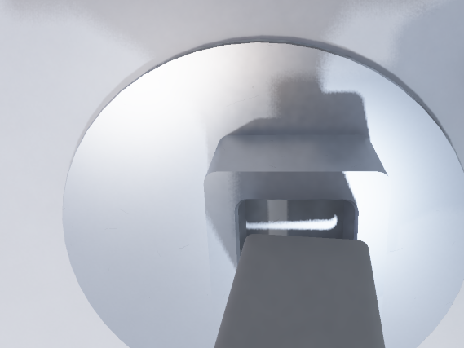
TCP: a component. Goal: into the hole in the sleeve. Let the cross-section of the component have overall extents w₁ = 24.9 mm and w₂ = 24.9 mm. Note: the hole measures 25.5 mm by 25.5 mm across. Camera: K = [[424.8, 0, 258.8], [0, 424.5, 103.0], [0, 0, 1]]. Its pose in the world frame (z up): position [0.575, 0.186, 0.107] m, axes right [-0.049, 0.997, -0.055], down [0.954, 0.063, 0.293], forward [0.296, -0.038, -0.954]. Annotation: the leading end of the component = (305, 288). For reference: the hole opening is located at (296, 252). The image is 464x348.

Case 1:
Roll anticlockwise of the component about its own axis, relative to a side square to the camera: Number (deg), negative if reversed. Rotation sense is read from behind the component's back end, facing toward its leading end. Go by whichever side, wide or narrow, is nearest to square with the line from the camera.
2
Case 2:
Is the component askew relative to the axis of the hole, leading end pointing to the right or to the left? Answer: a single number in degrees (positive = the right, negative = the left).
5
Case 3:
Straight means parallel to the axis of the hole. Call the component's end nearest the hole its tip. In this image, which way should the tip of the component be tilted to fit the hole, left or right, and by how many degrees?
Left, 5 degrees
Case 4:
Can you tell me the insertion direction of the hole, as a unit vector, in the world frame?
[0.00, 0.00, -1.00]
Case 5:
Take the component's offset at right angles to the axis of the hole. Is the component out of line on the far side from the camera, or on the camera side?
On the far side from the camera, 3 mm.
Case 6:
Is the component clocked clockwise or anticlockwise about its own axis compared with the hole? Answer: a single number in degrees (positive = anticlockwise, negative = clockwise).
0
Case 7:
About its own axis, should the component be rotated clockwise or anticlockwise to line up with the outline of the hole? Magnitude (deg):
0°
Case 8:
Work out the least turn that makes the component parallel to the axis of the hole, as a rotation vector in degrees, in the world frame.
[-5, -1, 0]
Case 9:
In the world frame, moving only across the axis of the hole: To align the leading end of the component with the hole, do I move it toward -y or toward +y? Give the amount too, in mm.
-y, 2 mm
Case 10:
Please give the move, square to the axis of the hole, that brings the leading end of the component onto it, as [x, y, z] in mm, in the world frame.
[-2.9, -1.9, 0.0]
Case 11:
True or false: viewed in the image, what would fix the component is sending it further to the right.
False
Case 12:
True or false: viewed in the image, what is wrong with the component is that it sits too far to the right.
True
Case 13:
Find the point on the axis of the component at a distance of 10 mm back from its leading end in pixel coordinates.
(303, 326)
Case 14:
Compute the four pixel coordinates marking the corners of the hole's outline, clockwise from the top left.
(237, 201), (355, 202), (351, 299), (241, 297)
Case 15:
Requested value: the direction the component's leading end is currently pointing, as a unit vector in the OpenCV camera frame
[0.14, -0.30, 0.94]
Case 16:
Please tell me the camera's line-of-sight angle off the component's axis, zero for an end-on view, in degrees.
41°
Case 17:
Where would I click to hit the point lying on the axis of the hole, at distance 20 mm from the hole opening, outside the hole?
(299, 322)
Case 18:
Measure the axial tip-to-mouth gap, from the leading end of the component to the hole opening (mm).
8 mm
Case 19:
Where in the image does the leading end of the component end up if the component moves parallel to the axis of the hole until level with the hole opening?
(303, 263)
